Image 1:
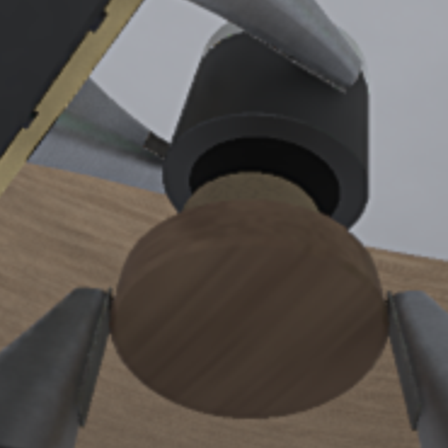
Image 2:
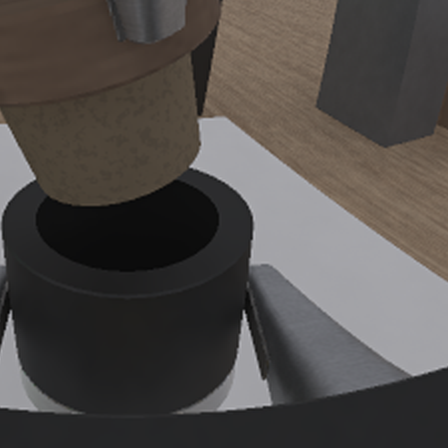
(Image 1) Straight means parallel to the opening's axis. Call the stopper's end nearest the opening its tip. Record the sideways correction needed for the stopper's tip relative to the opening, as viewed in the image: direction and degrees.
Right, 5.7°
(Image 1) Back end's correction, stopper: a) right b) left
b
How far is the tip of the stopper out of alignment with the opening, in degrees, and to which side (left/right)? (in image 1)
5.7 degrees, left
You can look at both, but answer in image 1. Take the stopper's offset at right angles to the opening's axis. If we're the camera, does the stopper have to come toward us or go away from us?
away from us
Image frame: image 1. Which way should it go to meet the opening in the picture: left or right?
Right
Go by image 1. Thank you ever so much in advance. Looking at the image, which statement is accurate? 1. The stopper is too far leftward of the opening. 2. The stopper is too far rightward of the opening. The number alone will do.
1
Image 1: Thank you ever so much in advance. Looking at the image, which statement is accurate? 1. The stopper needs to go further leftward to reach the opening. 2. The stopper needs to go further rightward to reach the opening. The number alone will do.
2
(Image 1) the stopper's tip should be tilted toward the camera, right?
yes
